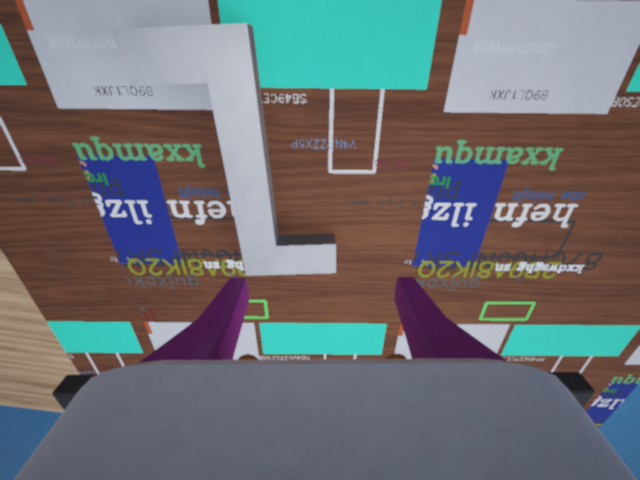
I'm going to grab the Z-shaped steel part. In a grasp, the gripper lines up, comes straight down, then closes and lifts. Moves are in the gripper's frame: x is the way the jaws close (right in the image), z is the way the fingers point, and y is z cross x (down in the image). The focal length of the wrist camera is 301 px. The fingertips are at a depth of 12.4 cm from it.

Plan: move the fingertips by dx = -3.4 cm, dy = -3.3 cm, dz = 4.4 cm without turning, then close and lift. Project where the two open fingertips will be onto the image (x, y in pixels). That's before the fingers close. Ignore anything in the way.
[187, 176] and [313, 175]

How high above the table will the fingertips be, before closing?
0.5 cm

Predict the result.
It's held firmly, and lifts cleanly.
